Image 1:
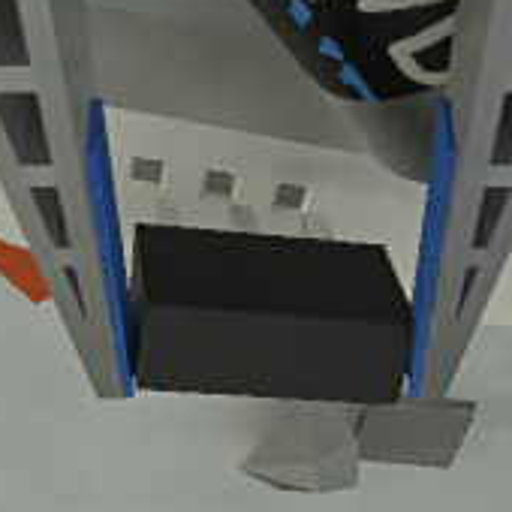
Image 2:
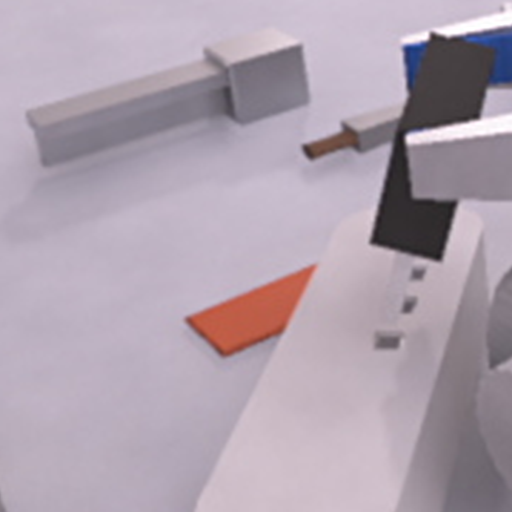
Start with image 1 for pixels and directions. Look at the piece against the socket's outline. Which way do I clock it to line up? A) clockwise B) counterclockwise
A
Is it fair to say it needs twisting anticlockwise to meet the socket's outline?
No
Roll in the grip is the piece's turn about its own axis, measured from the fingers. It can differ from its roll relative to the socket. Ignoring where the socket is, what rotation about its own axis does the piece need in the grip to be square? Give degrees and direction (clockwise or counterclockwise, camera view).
9.1° counterclockwise
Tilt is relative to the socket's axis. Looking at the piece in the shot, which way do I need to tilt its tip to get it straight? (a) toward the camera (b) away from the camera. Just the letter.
a
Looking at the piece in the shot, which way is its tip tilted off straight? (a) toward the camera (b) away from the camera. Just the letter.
b
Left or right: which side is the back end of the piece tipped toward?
Right
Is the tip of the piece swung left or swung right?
It's swung left.
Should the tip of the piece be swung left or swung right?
It should be swung right.
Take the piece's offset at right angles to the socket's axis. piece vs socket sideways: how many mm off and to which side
3 mm, right
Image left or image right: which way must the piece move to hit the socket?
Image left
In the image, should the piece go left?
Yes
